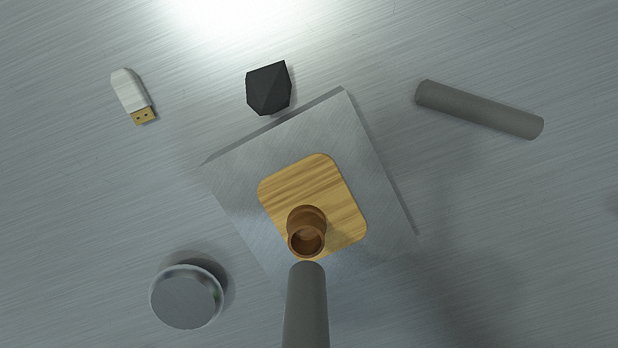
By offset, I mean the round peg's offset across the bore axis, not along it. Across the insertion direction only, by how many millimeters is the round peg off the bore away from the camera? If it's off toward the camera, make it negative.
-4.5 mm
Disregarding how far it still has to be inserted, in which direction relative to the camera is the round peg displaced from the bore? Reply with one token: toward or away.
toward
